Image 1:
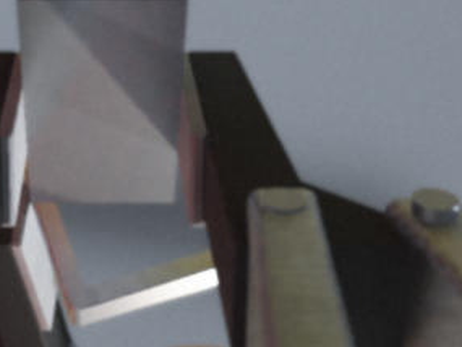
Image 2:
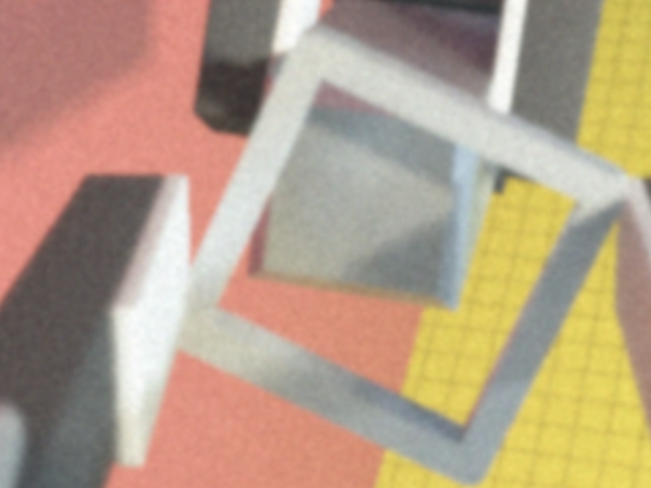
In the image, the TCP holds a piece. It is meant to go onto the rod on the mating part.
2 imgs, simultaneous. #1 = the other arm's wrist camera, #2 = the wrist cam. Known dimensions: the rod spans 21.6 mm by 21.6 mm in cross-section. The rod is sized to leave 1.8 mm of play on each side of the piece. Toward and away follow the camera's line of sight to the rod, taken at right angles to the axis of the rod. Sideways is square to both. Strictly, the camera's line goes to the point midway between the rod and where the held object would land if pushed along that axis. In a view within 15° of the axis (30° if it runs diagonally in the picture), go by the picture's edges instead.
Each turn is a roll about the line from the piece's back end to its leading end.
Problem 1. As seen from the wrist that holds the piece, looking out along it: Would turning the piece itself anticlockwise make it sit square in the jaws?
Yes
